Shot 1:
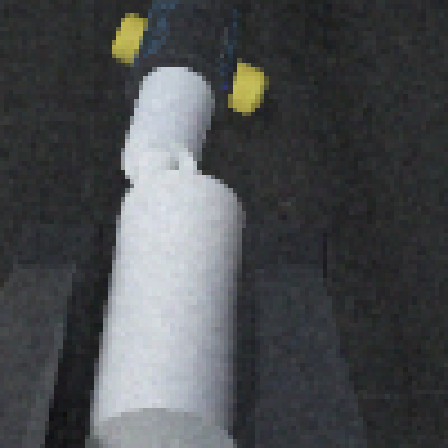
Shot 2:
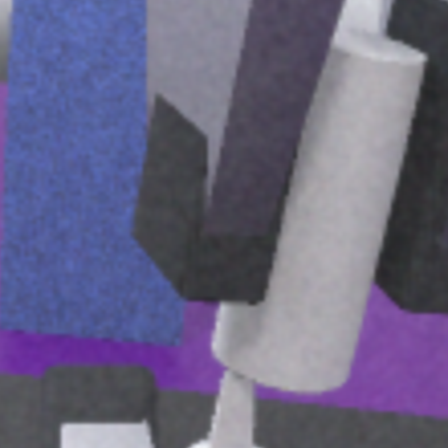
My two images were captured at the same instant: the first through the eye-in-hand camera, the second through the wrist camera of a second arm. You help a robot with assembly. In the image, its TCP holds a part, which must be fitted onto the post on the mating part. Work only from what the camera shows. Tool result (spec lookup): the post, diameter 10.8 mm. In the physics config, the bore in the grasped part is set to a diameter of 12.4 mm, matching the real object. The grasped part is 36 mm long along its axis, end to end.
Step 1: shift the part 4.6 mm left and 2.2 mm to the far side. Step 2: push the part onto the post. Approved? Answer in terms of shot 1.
No. Tilt the part's rear end 5° left, pivoting on its leading end. Then make that move, and guide it straight on.
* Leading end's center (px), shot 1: (182, 217)
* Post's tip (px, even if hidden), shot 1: (144, 216)
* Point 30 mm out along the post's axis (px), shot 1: (94, 398)
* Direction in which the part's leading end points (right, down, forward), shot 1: [0.00, -0.72, 0.70]
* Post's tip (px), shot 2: (239, 374)
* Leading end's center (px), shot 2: (279, 361)
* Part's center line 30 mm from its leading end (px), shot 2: (339, 99)
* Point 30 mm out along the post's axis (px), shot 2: (270, 105)
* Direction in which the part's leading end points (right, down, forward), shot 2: [-0.16, 0.86, 0.49]
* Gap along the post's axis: 0.8 mm
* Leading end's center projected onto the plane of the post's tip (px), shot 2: (279, 368)
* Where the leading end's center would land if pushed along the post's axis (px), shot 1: (183, 213)
